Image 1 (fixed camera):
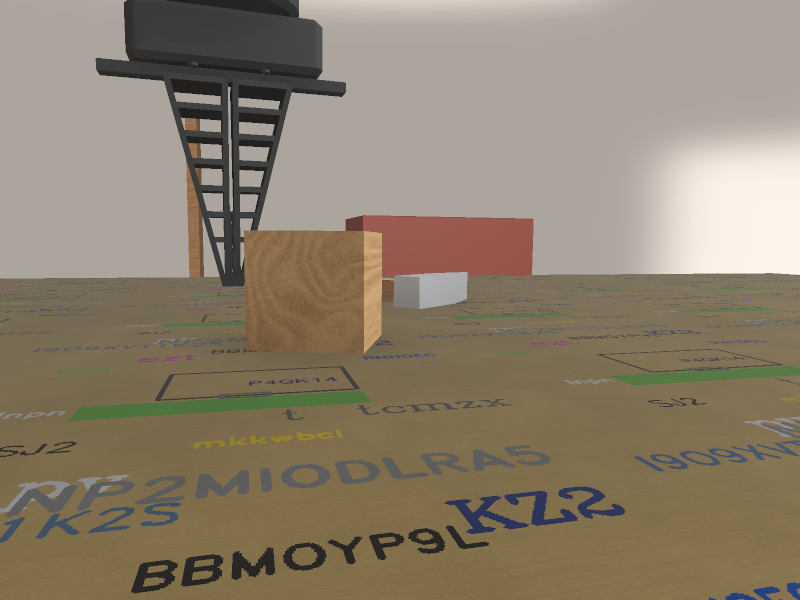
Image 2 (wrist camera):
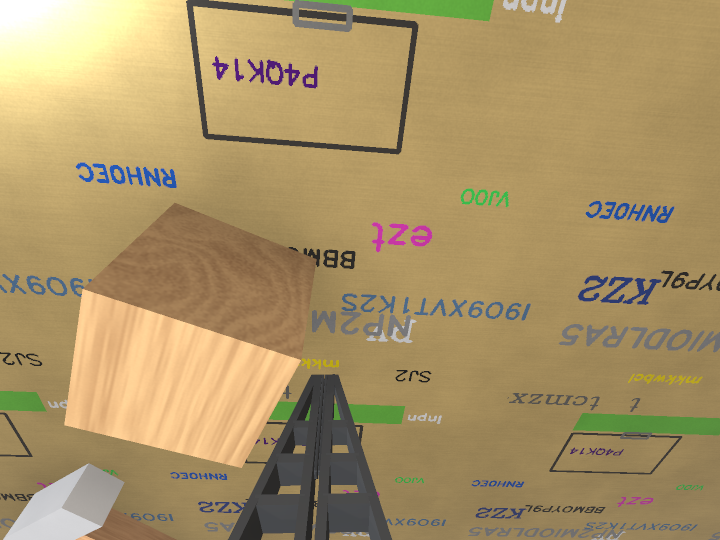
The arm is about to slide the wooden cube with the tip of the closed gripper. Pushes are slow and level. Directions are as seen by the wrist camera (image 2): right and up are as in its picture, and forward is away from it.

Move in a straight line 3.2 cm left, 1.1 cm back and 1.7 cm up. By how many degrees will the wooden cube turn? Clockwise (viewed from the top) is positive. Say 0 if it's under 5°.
0

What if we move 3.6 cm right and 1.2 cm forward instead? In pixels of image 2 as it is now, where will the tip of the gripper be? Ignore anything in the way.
(411, 369)

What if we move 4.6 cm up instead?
(325, 261)

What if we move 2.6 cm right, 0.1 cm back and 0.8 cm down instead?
(391, 398)

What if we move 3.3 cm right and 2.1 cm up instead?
(409, 324)

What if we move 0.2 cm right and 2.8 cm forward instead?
(334, 360)
